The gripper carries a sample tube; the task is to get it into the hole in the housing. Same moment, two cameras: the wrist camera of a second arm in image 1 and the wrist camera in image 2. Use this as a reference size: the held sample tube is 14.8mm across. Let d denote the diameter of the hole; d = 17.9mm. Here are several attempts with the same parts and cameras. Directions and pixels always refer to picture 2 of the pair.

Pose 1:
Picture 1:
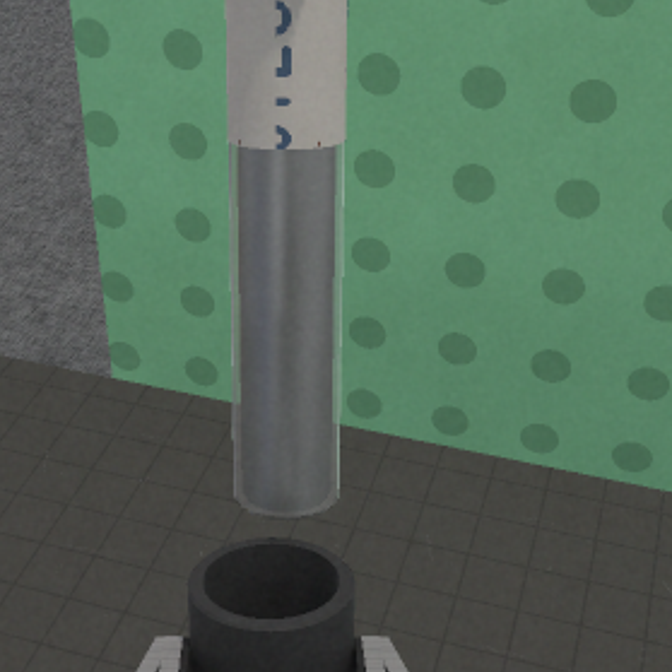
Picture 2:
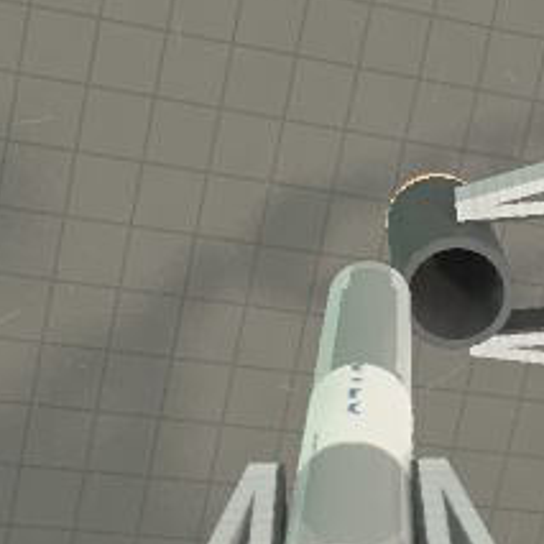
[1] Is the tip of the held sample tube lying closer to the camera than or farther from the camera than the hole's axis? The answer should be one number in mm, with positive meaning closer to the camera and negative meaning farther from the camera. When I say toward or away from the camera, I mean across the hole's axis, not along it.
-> +3
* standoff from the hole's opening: 3 mm

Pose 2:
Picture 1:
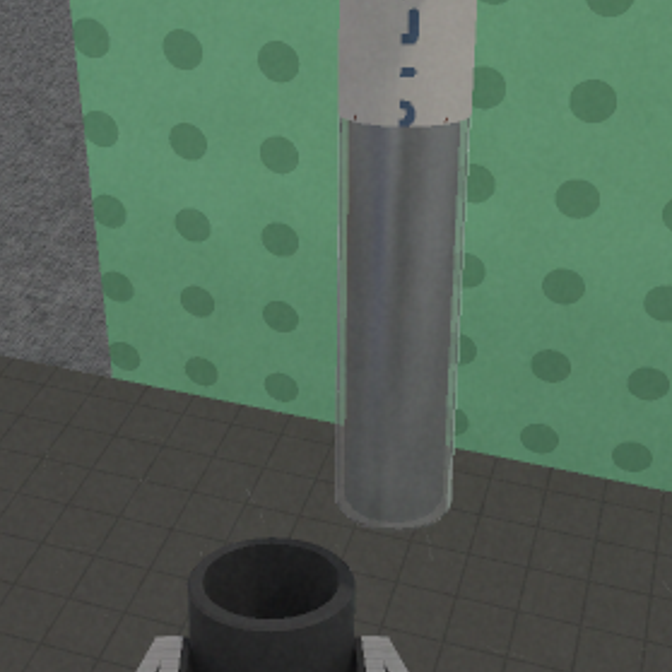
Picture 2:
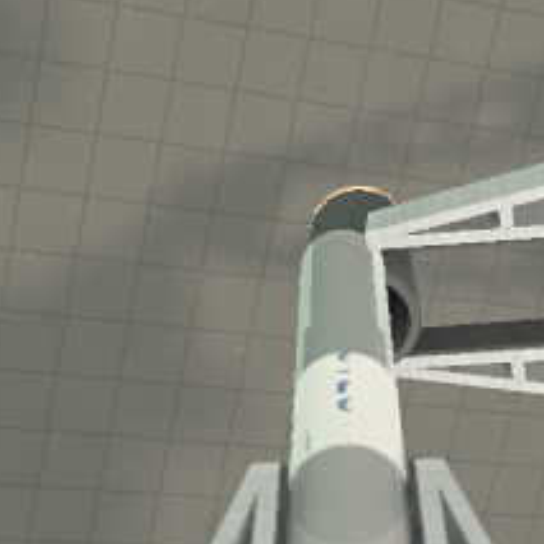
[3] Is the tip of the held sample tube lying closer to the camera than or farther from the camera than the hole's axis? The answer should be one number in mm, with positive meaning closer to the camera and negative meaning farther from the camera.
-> +16
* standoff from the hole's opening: 9 mm

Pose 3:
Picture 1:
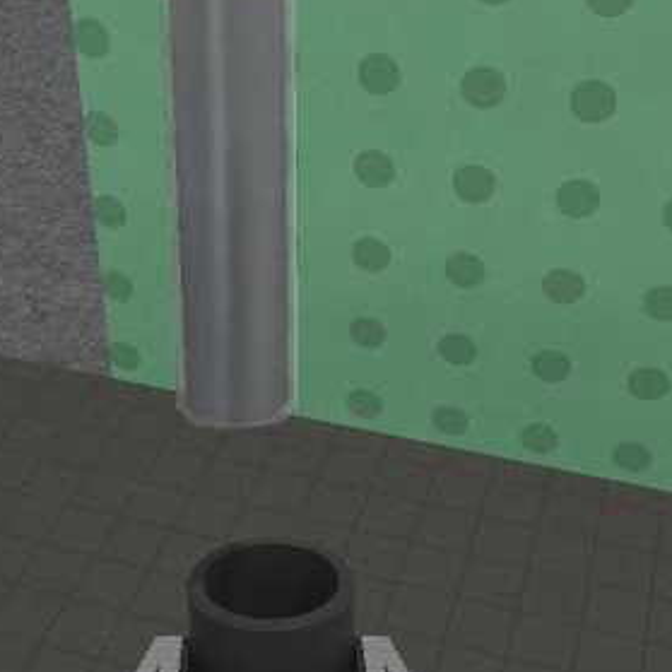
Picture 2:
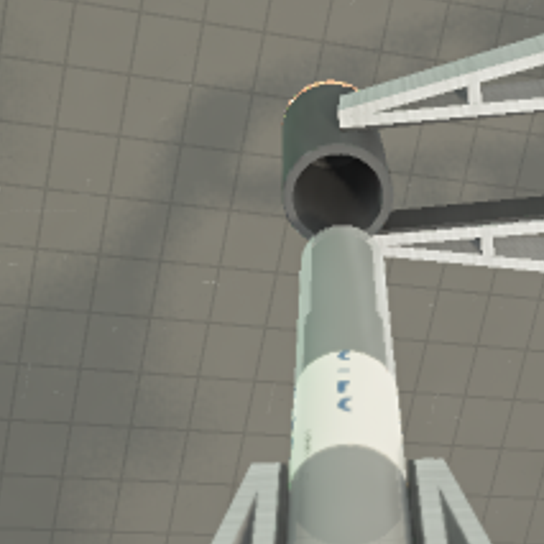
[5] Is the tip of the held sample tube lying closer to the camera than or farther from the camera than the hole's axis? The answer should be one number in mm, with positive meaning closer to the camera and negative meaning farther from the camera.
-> -4
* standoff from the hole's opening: 24 mm

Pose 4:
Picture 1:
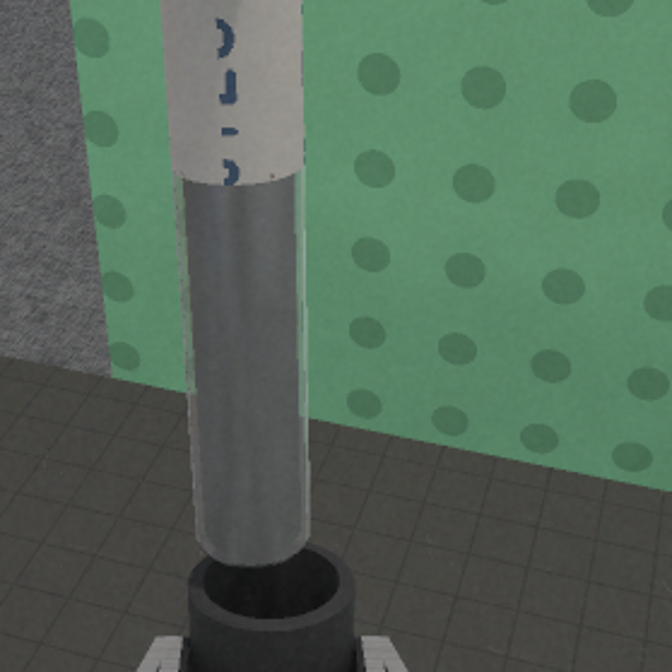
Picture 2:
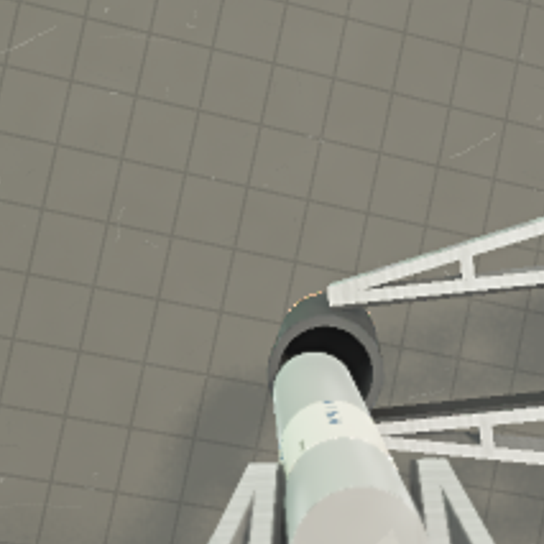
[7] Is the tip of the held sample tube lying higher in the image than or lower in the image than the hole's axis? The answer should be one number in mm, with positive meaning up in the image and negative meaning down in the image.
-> -3
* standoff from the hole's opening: 5 mm
